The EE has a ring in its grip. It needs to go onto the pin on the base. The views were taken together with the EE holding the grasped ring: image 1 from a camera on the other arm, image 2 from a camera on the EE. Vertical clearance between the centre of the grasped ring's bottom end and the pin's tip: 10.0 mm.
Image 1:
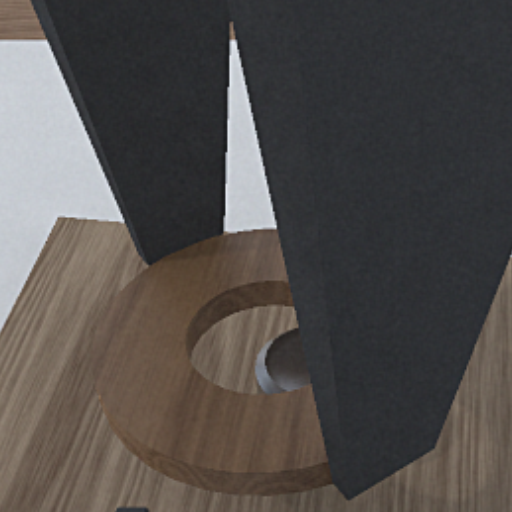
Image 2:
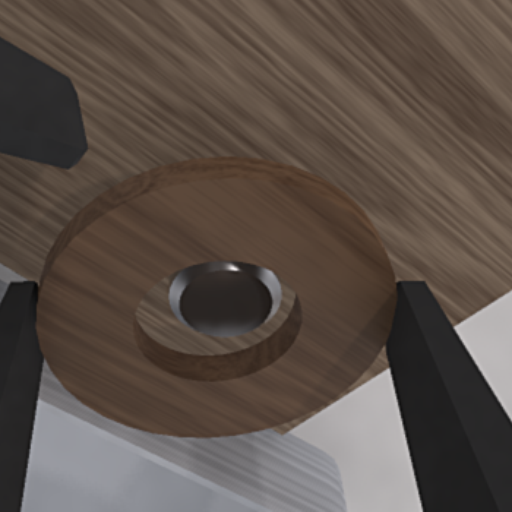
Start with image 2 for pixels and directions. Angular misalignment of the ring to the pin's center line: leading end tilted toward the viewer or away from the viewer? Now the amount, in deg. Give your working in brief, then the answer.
Leading end at (214, 299)
10 mm back along its center line: (220, 340)
If it were straight, that would be at (216, 341)
The difference has a component of 0.0 px toward the viewer
At about 4.06 px/mm, that's 0.0 / 4.06 = 0.0 mm
Its tail end leans asin(0.0 / 10) = 0° that way
Answer: 0°
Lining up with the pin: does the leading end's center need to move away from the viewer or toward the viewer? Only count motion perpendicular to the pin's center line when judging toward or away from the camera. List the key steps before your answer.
Image 2: leading end at (214, 299), pin at (225, 304)
Image 1: leading end at (269, 358), pin at (311, 359)
Let g be the gap along the axis, d the offset away from image 2's camera, and s the offset to the right in image 2
s ≈ -2.1 mm
In image 2 it looks -1.0 mm out along the axis: 0.71 g + 0.71 d + 0.01 s = -1.0
In image 1 it looks -7.7 mm across the axis (right is positive): 0.78 d - 0.62 s = -7.7
Solving: g = 10.2 mm, d = -11.5 mm
Answer: away
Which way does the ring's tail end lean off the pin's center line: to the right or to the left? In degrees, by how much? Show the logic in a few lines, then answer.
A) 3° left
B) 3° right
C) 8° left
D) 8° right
Leading end at (214, 299)
10 mm back along its center line: (220, 340)
If it were straight, that would be at (216, 341)
The difference has a component of 3.8 px to the right
At about 5.87 px/mm, that's 3.8 / 5.87 = 0.6 mm
Its tail end leans asin(0.6 / 10) = 3° that way, so its leading end points to the left
Answer: B
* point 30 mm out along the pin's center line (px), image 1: (311, 244)
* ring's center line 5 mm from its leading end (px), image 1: (267, 339)
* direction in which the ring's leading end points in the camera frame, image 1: [0.04, 0.70, 0.71]
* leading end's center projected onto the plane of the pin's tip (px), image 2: (212, 261)
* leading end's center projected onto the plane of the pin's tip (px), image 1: (271, 393)
